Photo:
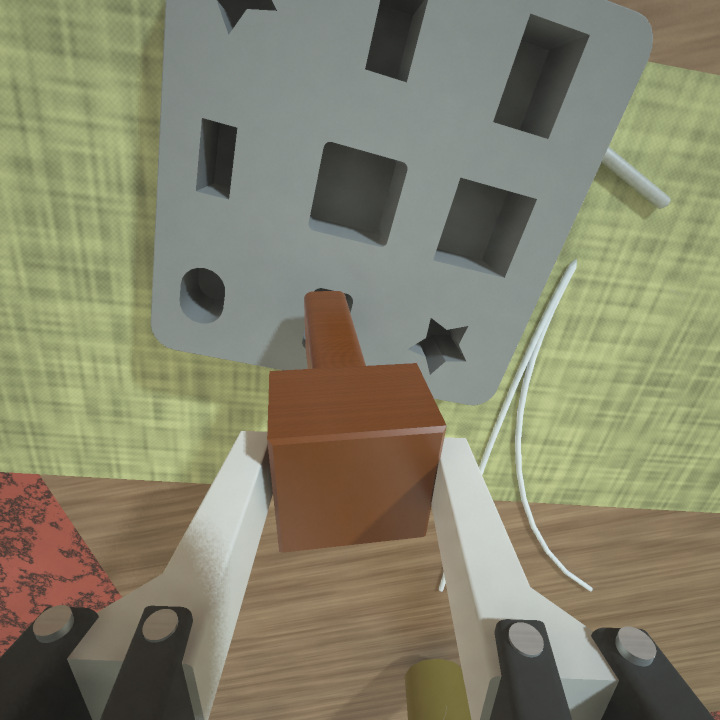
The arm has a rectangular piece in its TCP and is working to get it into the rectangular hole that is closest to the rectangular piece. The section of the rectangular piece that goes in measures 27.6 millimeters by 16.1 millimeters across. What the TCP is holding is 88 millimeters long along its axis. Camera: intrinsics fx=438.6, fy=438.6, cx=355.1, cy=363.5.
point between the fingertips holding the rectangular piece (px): [352, 461]
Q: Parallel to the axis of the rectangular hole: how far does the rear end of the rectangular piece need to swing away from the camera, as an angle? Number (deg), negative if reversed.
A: -6
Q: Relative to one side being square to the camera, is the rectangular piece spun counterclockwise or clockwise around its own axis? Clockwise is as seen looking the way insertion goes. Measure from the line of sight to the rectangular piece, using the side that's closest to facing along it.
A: clockwise
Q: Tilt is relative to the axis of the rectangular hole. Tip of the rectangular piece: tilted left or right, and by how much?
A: Left by 5°
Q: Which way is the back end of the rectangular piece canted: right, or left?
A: It's canted right.
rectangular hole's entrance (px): [327, 322]
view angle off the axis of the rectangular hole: 22°
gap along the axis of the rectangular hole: 10.7 mm
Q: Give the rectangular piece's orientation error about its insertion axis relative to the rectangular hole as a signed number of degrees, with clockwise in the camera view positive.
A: -13°
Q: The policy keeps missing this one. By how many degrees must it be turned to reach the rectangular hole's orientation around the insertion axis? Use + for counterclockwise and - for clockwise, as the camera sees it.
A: -13°
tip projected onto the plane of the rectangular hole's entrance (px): [324, 312]
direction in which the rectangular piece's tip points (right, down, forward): [-0.14, -0.54, 0.83]
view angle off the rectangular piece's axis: 28°
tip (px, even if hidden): [324, 322]
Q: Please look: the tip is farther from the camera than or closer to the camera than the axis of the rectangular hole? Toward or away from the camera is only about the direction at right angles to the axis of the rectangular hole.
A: closer
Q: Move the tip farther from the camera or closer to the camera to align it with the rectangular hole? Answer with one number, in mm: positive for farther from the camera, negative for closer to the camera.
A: 4.6
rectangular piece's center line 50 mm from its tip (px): [338, 397]
